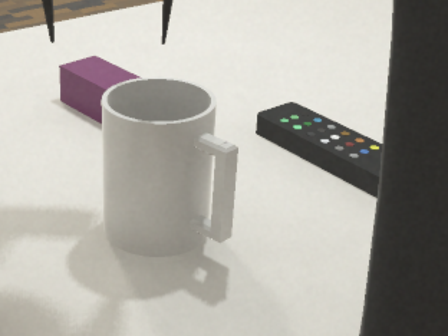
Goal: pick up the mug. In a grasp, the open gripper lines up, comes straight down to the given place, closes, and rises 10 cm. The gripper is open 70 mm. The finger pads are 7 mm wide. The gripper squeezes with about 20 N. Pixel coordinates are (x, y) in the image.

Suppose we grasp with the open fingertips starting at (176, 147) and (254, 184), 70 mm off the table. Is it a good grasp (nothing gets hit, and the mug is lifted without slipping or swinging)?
Yes
